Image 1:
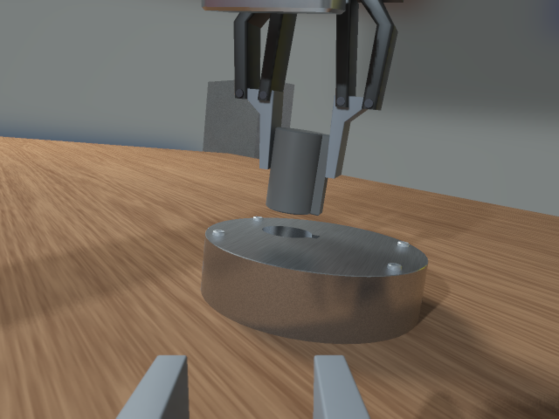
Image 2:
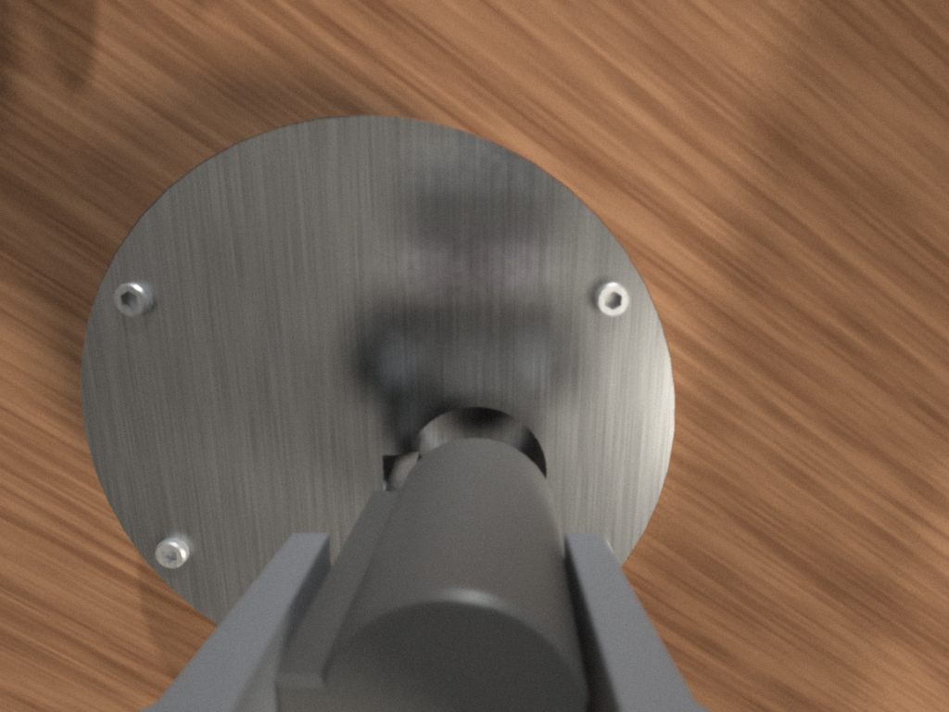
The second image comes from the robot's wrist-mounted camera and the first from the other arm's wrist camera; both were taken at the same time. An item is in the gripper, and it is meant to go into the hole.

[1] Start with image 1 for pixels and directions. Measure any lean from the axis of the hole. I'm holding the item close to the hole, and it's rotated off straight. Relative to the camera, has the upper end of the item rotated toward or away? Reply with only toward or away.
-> toward

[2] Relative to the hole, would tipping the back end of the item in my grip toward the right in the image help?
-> No

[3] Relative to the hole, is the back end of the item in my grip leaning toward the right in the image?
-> Yes
